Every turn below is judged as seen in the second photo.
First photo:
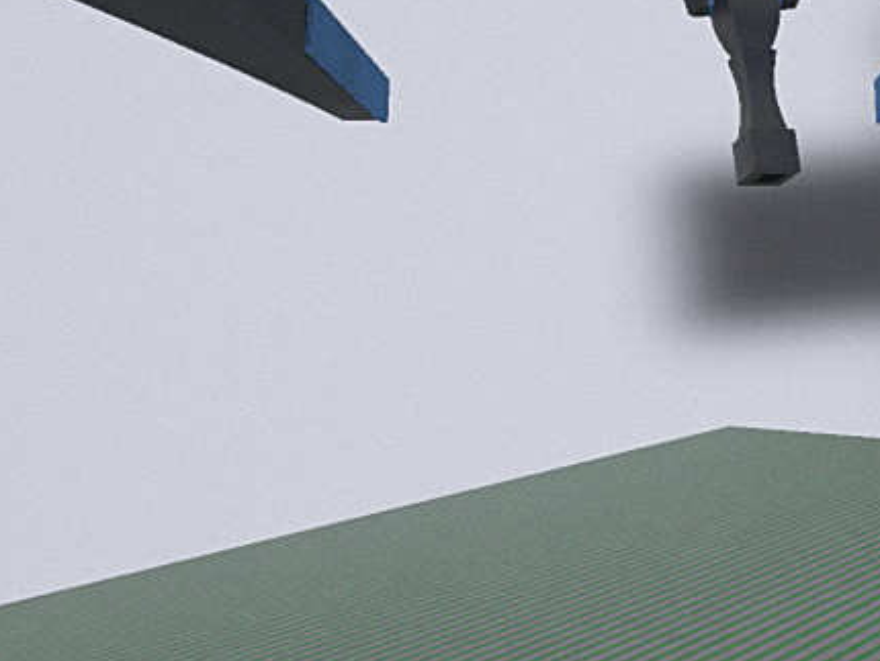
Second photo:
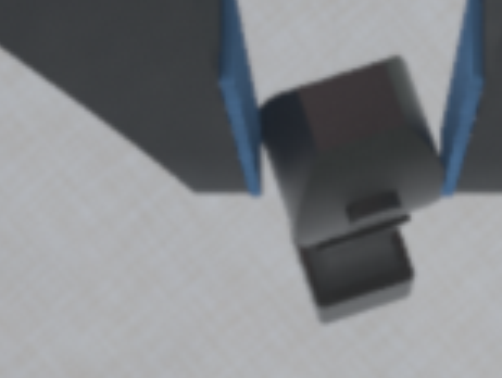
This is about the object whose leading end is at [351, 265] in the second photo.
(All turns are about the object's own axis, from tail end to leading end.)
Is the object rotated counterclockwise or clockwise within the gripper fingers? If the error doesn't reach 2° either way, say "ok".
Counterclockwise
